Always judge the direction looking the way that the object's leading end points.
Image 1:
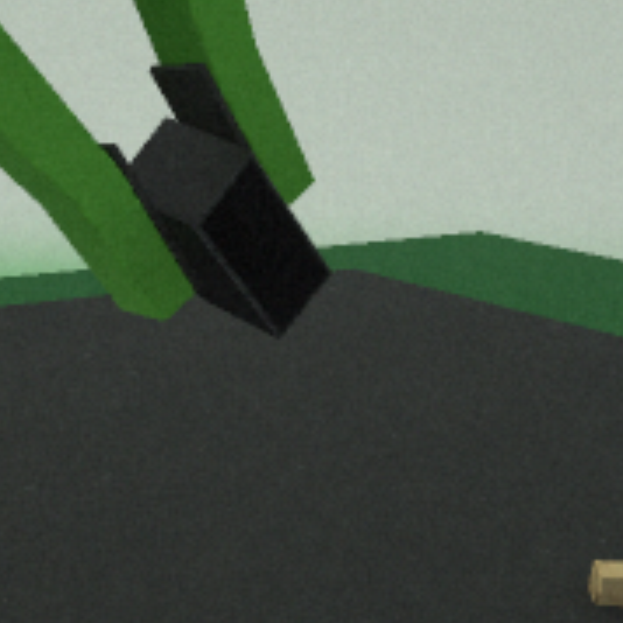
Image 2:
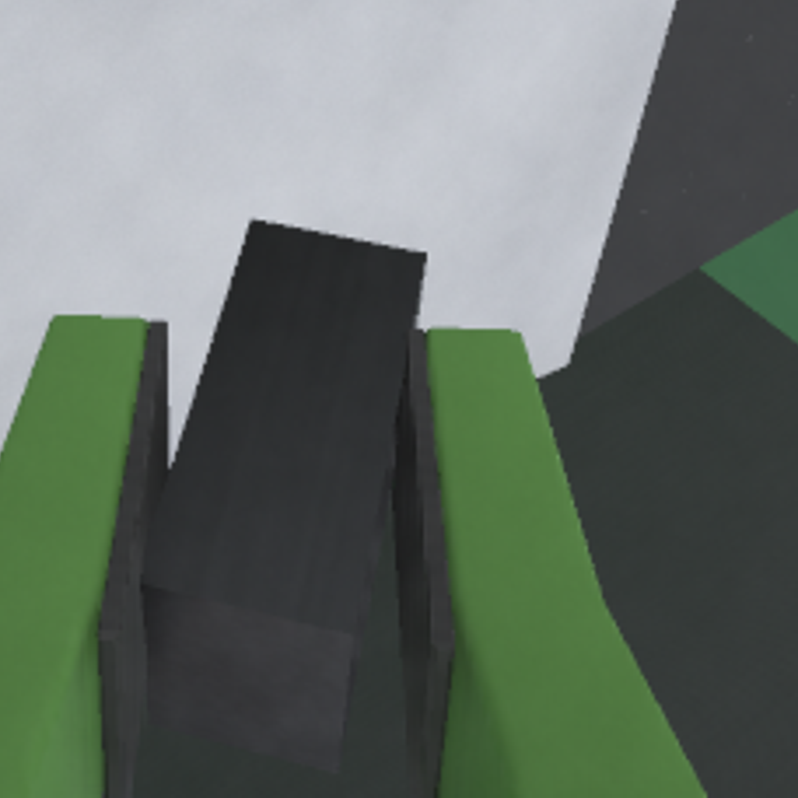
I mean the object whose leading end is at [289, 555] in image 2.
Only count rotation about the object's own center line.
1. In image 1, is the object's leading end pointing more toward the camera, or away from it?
Toward
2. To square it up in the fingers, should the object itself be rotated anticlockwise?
Yes
